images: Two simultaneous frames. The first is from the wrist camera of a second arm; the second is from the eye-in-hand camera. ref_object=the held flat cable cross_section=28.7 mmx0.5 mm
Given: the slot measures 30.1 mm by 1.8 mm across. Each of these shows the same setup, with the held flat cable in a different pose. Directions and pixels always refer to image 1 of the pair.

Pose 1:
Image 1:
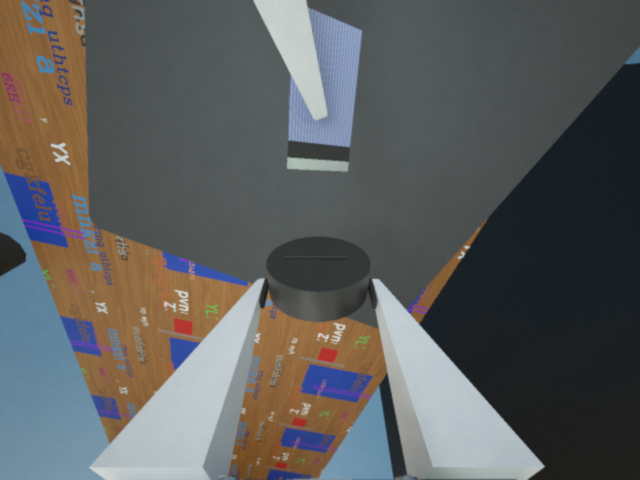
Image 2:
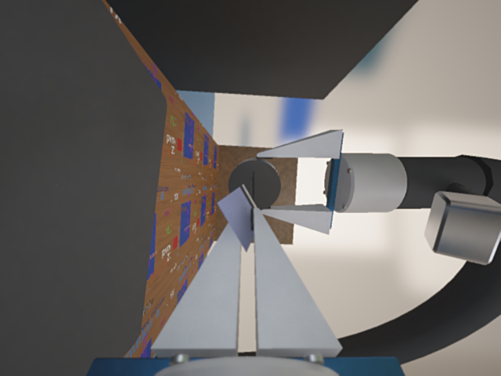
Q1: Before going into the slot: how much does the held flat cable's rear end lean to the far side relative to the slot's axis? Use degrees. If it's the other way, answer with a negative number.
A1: +9.5
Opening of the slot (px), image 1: (316, 257)
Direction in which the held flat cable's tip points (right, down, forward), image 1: [-0.08, 0.95, 0.30]

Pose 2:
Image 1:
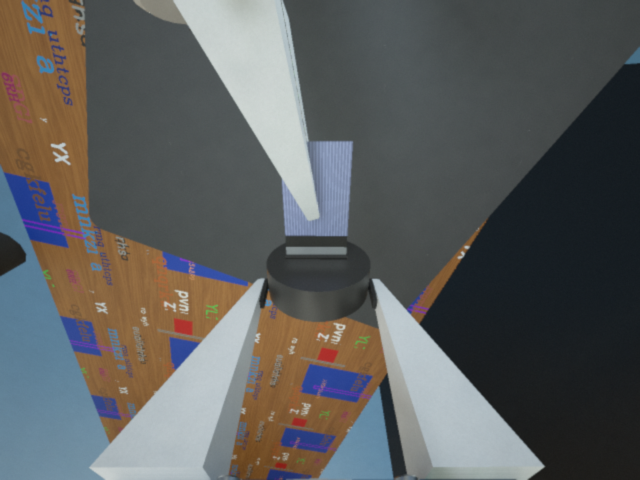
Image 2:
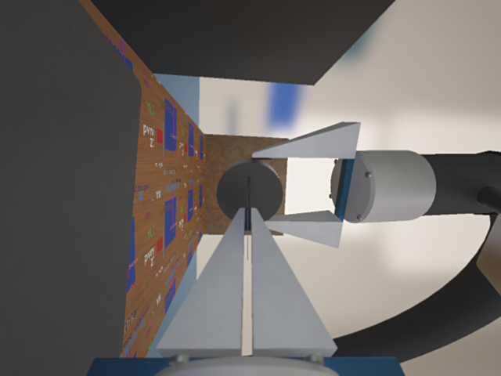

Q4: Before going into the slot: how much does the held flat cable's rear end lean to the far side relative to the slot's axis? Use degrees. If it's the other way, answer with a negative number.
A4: 0.0
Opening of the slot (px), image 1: (316, 257)
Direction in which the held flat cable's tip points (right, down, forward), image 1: [0.00, 0.89, 0.46]
